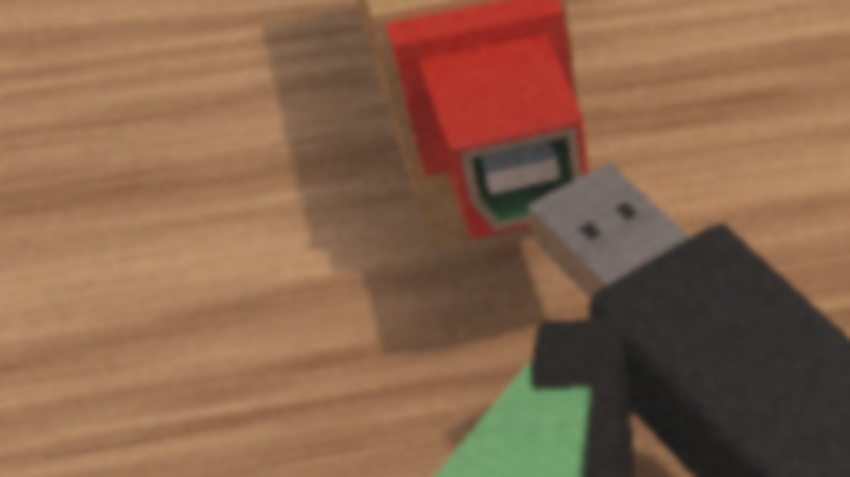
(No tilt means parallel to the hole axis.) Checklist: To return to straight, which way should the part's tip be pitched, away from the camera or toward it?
The tip should be pitched 5.9° away from the camera.

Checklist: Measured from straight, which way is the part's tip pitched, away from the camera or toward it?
The tip is pitched 5.9° toward the camera.

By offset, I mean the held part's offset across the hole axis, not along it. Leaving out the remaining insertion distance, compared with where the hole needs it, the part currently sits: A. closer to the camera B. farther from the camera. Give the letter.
A

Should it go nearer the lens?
No

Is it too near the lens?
Yes

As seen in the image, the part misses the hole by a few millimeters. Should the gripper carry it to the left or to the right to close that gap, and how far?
To the left, 2.8 mm

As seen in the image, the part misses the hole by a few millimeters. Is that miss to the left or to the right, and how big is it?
To the right, 2.8 mm

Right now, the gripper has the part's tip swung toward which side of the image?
Left

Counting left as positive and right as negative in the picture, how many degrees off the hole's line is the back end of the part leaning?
-18.0°
